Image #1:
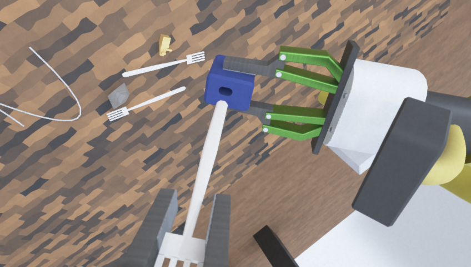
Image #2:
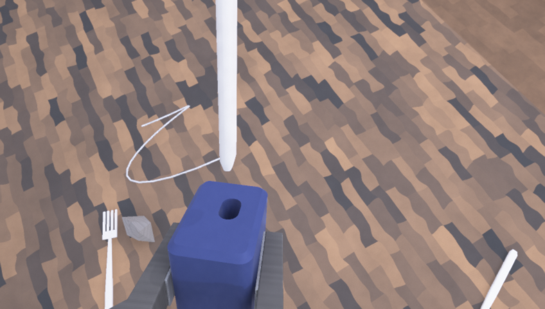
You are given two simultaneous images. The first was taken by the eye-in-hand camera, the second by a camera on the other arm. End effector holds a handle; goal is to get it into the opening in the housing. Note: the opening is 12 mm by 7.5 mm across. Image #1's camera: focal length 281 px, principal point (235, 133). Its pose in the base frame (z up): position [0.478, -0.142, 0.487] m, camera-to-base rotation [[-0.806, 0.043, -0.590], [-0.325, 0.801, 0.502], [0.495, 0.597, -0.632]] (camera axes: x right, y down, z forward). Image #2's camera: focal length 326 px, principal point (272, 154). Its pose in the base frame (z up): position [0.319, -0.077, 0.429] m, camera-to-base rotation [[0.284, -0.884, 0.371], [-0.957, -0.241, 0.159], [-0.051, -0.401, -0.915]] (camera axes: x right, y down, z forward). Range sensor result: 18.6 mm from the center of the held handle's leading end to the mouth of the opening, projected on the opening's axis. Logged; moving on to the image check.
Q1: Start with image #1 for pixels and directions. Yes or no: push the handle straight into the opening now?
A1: Yes. It's lined up and straight, so slide it straight in.
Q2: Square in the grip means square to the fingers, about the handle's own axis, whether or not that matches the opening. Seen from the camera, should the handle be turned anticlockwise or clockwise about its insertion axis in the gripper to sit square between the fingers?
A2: Anticlockwise
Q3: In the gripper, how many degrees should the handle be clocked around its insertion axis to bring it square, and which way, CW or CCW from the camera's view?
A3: 8° CCW
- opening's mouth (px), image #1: (225, 91)
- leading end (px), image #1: (222, 102)
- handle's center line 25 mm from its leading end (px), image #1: (218, 118)
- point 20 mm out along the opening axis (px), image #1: (222, 102)
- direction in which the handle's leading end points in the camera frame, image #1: [0.09, -0.56, 0.82]
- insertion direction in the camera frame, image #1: [0.09, -0.57, 0.82]
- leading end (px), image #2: (228, 166)
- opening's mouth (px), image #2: (230, 208)
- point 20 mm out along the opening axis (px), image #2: (229, 163)
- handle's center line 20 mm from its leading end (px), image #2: (227, 113)
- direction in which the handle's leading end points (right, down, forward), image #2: [-0.06, 0.85, 0.52]
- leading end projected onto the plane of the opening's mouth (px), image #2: (229, 208)
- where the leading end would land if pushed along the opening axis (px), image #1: (225, 91)
